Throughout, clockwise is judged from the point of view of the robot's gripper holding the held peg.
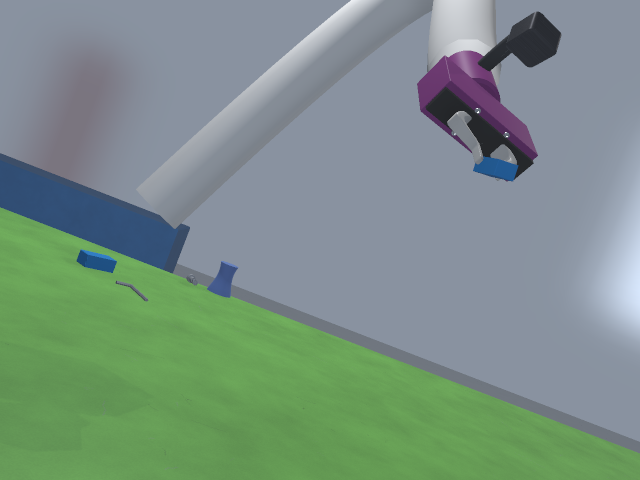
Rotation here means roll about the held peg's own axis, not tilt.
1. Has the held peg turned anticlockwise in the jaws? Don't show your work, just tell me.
No
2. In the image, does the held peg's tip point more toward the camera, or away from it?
Toward
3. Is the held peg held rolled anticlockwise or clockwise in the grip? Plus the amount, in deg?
19° clockwise
